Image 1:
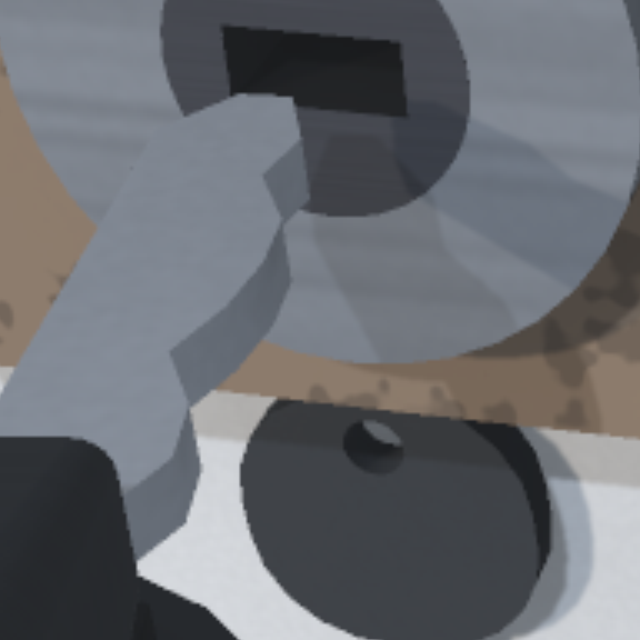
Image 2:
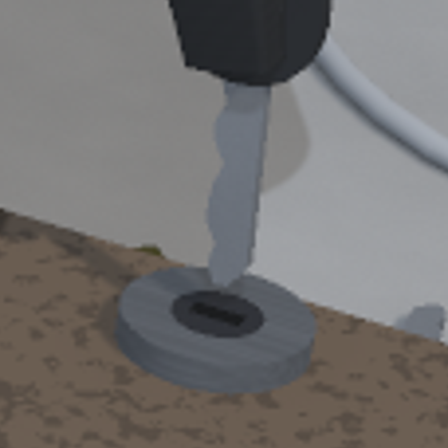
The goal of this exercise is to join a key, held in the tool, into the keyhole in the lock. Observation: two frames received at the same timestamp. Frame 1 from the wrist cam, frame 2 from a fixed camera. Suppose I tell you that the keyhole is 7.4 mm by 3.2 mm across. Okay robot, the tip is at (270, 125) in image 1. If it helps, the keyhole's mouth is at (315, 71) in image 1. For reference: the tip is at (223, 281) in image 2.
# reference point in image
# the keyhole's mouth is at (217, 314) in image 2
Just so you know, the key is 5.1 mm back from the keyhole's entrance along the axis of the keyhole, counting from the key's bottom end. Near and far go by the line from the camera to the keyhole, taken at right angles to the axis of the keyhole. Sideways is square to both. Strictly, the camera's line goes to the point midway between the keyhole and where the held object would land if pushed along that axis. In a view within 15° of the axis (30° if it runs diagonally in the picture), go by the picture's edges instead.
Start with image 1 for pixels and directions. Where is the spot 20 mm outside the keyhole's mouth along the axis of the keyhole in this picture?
(121, 327)
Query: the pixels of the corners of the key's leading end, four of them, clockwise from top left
(239, 93), (292, 96), (301, 157), (249, 154)
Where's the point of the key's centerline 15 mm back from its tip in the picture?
(156, 345)
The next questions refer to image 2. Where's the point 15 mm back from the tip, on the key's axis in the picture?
(234, 178)
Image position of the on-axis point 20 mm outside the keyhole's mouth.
(241, 182)
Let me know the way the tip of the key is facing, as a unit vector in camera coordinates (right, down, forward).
[-0.01, 0.85, 0.53]
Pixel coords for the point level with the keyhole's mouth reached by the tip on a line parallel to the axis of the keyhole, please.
(217, 314)
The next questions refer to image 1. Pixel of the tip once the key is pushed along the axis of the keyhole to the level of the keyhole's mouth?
(314, 68)
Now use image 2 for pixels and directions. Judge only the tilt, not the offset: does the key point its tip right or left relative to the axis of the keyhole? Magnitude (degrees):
3.7° right
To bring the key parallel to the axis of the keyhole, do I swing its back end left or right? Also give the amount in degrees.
3.7° right
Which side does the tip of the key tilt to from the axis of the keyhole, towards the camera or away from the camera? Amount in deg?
3.6° towards
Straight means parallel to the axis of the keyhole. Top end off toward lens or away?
away
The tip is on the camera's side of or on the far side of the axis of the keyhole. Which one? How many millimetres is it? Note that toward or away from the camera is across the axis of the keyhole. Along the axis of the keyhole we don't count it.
0.1 mm to the camera's side
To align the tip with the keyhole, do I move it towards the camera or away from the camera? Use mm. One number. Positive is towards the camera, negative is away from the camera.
-0.1
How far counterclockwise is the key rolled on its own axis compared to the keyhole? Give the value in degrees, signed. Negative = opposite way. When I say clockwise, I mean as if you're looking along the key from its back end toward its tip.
0.0
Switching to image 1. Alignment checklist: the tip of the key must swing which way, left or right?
right
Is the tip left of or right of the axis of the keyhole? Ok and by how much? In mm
0.1 mm left
